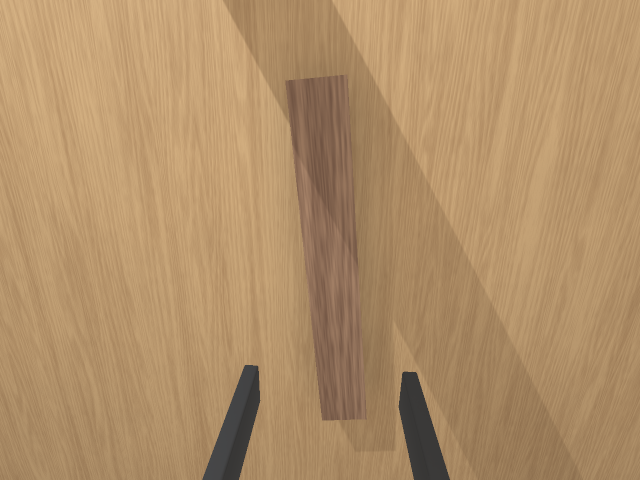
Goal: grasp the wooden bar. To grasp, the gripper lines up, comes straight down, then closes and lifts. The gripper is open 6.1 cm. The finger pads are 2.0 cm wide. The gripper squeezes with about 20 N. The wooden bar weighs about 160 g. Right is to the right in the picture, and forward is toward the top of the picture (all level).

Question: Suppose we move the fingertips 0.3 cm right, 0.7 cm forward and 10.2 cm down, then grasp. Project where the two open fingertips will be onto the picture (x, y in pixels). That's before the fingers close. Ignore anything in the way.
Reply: (293, 271) and (380, 274)

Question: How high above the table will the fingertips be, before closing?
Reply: 2.5 cm

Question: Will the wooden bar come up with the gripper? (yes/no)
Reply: yes

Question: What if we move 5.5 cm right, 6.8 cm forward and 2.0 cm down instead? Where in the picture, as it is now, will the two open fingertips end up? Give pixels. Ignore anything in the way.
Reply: (390, 222) and (537, 226)

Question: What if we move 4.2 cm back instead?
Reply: (265, 453) and (393, 459)

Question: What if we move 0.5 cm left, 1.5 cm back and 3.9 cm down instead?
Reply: (266, 354) and (376, 358)

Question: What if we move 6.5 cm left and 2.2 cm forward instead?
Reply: (106, 334) and (248, 340)

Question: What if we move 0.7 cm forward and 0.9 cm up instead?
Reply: (254, 382) and (404, 389)

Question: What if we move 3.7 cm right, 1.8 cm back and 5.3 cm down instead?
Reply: (342, 344) and (446, 348)

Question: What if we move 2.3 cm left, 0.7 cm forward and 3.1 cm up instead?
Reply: (175, 425) and (348, 433)

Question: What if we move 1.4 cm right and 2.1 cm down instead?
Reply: (297, 352) and (422, 357)
